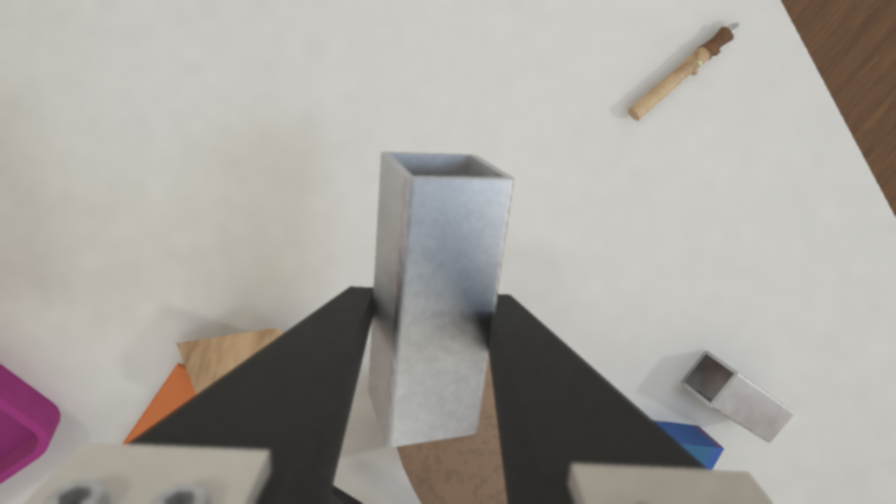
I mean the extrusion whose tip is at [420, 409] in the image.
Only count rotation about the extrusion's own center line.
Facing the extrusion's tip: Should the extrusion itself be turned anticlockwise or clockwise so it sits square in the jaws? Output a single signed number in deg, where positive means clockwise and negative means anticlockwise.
-18.7
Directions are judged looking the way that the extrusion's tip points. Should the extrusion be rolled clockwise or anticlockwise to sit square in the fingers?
clockwise
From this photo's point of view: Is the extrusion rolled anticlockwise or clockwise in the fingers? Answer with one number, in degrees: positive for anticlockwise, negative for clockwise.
+18.7
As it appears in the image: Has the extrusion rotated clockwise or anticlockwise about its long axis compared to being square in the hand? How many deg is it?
anticlockwise, 18.7 degrees
